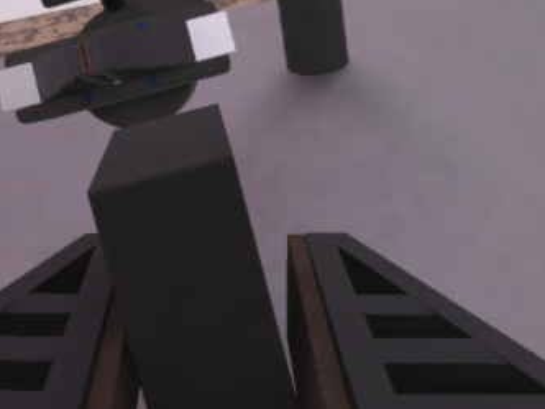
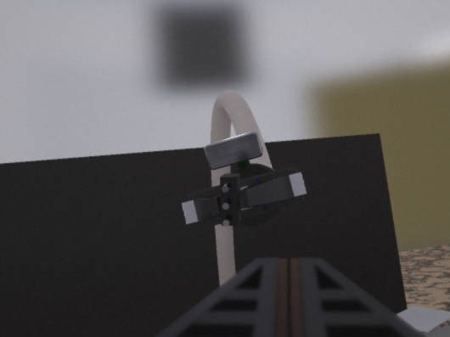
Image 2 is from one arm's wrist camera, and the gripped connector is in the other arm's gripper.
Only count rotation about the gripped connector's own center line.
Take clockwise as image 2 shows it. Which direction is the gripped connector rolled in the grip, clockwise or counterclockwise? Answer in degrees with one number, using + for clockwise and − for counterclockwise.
14
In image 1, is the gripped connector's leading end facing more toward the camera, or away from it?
away
